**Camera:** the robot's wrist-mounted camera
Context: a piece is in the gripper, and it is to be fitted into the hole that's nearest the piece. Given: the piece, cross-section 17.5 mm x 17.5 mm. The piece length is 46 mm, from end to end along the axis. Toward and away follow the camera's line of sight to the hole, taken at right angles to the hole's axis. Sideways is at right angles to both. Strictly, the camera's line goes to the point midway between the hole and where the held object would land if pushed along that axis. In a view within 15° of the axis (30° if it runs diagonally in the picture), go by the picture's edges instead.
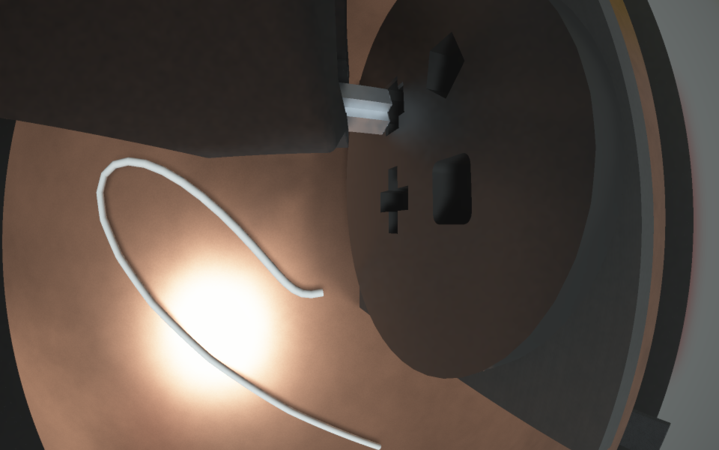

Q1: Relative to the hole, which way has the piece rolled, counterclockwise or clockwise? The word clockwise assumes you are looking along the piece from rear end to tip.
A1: counterclockwise
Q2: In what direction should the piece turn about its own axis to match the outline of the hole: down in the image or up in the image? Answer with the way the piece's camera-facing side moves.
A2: down
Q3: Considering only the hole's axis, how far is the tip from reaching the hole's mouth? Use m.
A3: 0.0013 m
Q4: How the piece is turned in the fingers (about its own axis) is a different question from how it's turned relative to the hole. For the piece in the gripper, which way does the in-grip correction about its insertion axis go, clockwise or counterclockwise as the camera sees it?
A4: clockwise
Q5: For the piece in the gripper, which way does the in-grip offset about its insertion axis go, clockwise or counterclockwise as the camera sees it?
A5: counterclockwise
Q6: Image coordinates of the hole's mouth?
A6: (391, 106)
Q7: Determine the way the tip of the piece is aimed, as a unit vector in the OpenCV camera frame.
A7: [0.95, 0.00, 0.32]
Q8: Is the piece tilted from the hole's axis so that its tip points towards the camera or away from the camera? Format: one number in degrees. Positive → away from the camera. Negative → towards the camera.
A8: 0.0
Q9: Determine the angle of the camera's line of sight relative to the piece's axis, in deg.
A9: 68.4°
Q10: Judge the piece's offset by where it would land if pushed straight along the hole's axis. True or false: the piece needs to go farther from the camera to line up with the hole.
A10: False
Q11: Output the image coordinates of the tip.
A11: (383, 112)
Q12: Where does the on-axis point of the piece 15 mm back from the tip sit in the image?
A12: (347, 107)
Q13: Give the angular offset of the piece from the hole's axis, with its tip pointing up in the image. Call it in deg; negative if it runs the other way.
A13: 0.0
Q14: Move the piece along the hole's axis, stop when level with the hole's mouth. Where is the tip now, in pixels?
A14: (386, 112)
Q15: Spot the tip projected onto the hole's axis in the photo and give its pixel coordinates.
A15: (388, 106)
